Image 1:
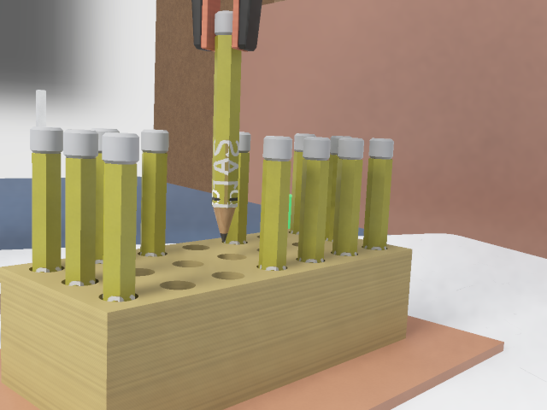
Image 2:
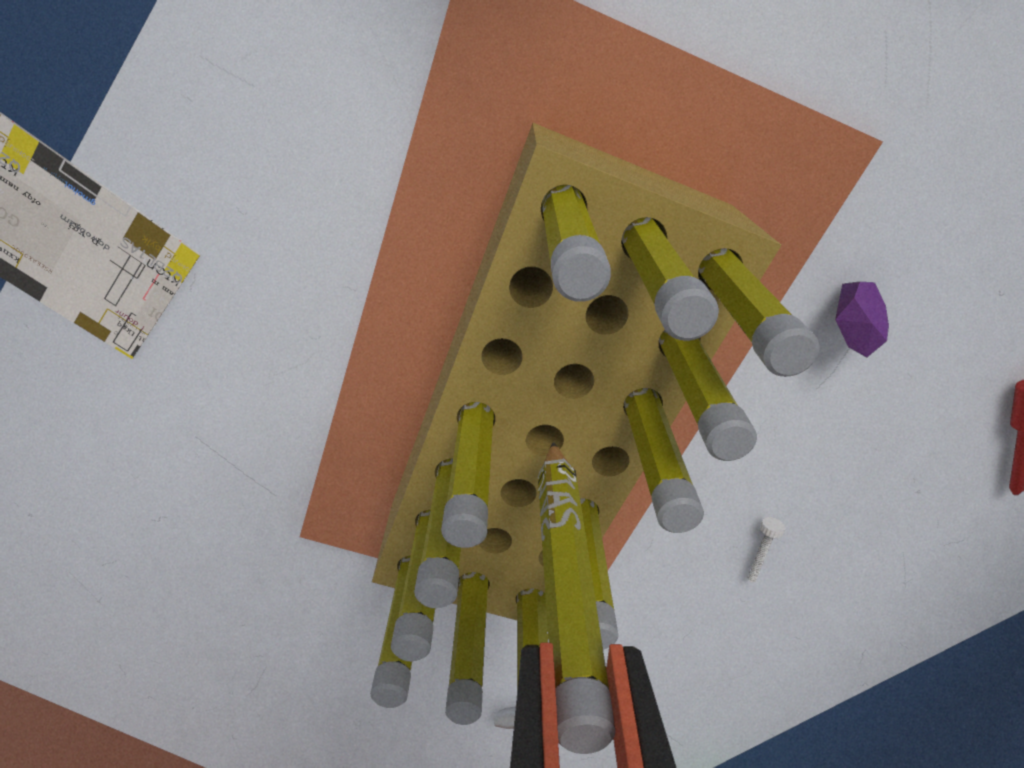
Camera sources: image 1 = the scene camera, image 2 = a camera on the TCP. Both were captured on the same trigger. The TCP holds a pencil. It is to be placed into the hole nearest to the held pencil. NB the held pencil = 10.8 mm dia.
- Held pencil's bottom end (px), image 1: (223, 241)
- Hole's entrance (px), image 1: (231, 256)
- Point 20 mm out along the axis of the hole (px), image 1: (233, 208)
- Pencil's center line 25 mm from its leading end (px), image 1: (225, 179)
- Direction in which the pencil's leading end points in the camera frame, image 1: [-0.03, 0.99, 0.14]
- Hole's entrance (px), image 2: (544, 440)
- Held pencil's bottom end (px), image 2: (553, 443)
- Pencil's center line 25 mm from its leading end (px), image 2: (559, 498)
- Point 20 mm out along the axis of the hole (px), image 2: (547, 480)
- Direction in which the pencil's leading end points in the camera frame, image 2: [0.00, -0.49, 0.87]
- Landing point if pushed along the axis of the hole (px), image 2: (552, 431)
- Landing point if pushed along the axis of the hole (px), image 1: (223, 257)
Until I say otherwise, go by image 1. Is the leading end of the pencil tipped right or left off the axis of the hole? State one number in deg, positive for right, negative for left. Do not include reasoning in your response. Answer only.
1
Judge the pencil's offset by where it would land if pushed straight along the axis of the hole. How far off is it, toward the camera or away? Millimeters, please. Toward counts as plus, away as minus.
+2.0 mm
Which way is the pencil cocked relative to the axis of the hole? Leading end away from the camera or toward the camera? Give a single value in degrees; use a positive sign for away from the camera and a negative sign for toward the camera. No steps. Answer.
0
